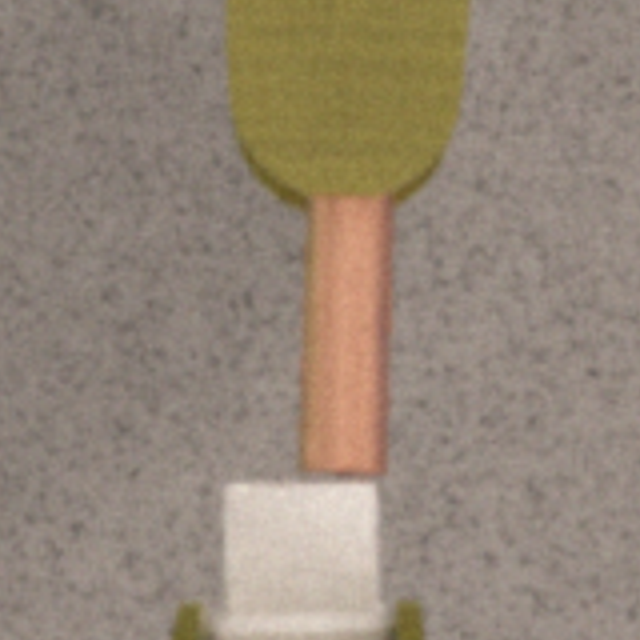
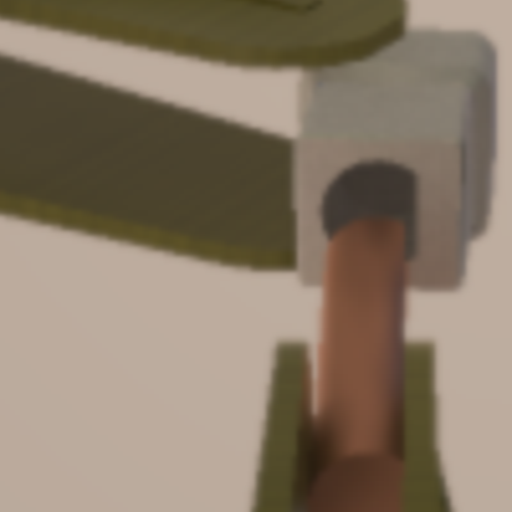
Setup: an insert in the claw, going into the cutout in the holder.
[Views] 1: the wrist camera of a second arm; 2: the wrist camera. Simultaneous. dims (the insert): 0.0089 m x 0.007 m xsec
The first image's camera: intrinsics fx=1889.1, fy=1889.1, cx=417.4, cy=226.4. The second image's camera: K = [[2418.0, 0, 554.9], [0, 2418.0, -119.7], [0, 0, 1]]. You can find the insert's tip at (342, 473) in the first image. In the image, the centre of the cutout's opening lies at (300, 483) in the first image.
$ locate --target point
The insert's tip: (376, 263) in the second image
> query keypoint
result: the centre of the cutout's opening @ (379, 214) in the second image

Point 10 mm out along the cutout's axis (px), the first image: (299, 382)
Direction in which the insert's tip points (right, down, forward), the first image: [-0.02, 0.98, -0.20]
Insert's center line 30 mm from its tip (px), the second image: (370, 455)
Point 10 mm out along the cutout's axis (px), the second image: (367, 265)
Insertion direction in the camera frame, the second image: [0.03, -0.29, 0.96]
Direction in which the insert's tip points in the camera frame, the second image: [-0.06, -0.33, 0.94]
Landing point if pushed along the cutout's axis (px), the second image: (377, 258)
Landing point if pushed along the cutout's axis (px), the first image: (342, 482)

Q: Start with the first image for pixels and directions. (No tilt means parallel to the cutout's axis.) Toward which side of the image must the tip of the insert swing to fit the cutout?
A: Right

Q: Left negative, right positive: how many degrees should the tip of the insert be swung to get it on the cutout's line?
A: 3°

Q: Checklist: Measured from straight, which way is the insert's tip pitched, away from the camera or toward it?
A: The tip is pitched 5° toward the camera.

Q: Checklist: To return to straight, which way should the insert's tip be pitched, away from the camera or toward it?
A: The tip should be pitched 5° away from the camera.

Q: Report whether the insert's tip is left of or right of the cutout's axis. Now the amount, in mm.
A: Right, 4.2 mm
